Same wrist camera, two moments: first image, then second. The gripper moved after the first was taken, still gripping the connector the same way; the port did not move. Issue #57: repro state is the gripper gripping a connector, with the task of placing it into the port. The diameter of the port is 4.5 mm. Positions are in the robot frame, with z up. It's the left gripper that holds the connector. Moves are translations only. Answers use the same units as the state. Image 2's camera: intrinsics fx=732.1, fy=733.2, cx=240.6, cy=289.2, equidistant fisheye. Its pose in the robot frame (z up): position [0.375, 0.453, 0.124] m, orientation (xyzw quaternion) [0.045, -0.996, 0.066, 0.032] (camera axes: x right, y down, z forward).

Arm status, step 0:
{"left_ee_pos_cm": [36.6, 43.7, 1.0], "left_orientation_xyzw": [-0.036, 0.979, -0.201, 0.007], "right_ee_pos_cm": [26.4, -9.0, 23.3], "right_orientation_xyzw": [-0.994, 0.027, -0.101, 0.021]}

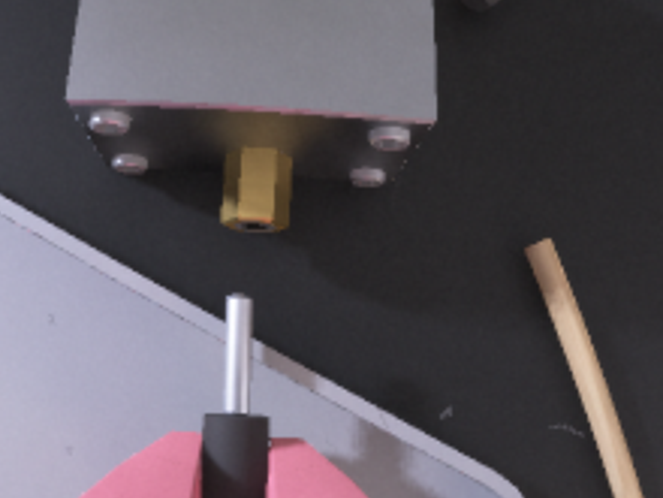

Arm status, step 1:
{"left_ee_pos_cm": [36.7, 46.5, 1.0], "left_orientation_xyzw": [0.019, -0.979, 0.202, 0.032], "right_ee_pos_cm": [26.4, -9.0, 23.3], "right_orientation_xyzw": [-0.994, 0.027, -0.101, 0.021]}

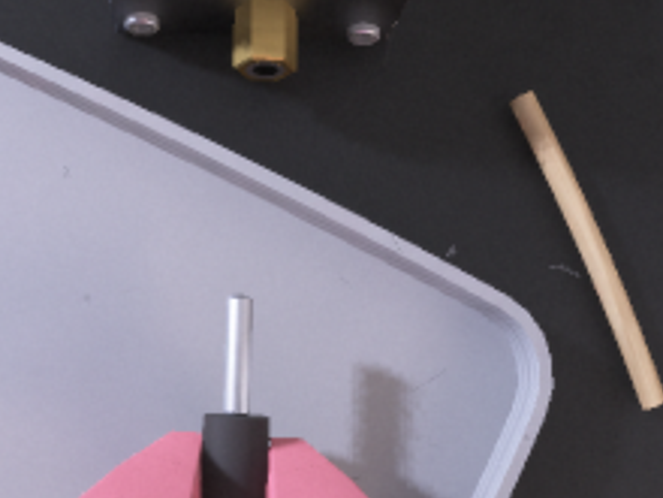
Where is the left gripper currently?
[36.7, 46.5, 1.0]
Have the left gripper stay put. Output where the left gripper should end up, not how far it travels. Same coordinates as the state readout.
[36.7, 46.5, 1.0]
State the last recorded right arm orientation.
[-0.994, 0.027, -0.101, 0.021]
